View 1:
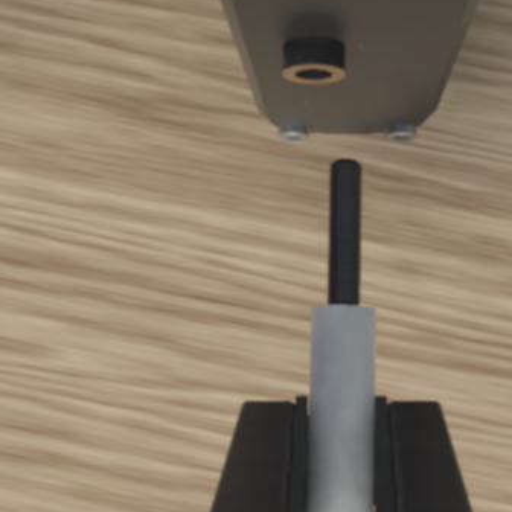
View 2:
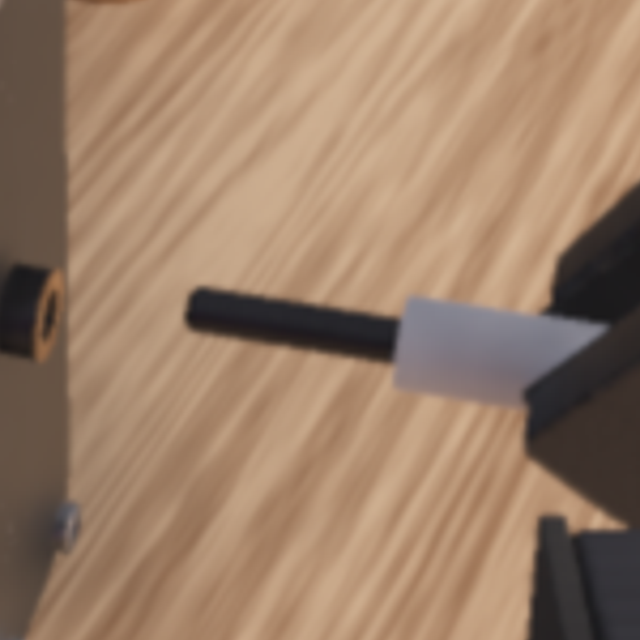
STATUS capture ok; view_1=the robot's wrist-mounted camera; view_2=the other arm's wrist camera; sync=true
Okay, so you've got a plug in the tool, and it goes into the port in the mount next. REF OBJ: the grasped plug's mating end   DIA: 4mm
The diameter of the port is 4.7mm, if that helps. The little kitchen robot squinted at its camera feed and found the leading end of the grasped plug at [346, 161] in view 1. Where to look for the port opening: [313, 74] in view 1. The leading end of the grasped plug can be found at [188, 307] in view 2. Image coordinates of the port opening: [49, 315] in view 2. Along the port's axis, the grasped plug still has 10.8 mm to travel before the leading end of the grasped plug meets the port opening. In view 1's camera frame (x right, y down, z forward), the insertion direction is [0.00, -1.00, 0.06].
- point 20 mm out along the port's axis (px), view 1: [313, 236]
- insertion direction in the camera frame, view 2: [-0.97, -0.18, 0.15]
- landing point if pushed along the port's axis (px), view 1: [346, 73]
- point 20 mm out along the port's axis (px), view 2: [286, 361]

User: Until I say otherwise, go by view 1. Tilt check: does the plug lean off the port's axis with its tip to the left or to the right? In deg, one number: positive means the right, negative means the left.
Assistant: 1.0

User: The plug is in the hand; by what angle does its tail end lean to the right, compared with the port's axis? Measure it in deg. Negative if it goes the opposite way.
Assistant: -1.0

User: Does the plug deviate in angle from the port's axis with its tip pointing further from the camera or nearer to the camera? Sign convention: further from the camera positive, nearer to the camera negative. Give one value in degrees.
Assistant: 3.0
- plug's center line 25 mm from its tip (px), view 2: [488, 356]

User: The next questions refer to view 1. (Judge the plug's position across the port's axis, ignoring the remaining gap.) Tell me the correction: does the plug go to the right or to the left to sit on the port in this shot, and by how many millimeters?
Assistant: To the left, 3.9 millimeters

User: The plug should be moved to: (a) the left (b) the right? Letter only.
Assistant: a
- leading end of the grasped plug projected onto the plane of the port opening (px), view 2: [62, 283]

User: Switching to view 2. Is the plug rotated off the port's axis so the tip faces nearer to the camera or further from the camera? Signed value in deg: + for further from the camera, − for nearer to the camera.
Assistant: 2.8

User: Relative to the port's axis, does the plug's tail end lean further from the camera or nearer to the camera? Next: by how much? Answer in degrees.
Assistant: nearer, 2.8°
